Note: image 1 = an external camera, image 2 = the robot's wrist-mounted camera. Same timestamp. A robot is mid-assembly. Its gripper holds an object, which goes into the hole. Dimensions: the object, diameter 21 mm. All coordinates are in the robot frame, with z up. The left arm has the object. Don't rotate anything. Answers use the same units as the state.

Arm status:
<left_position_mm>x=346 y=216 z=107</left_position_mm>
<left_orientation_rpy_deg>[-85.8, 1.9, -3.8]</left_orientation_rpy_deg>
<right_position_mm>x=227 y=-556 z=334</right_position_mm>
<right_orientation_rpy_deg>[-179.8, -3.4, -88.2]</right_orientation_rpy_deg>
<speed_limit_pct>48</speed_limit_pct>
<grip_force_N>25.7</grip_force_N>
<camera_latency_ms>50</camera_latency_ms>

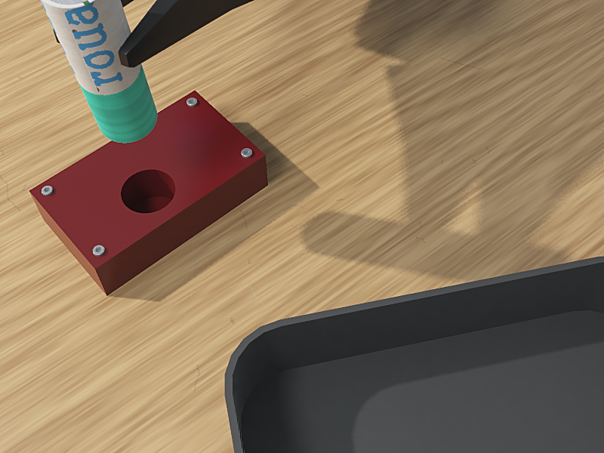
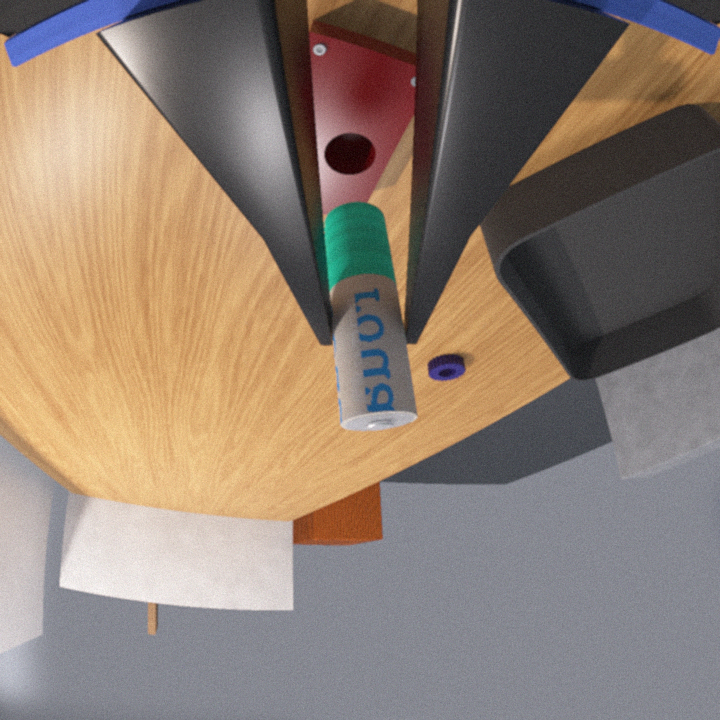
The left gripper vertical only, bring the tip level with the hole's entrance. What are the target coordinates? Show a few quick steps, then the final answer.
Now at x=346 y=216 z=107
Move by x=0 y=0 z=-44
x: 346 + 0 = 346
y: 216 + 0 = 216
z: 107 - 44 = 63
So: x=346 y=216 z=63

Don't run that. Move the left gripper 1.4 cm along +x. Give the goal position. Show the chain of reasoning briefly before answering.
Now at x=346 y=216 z=107
Move by x=14 y=0 z=0
x: 346 + 14 = 360
y: 216 + 0 = 216
z: 107 + 0 = 107
So: x=360 y=216 z=107

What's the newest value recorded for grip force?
25.7 N
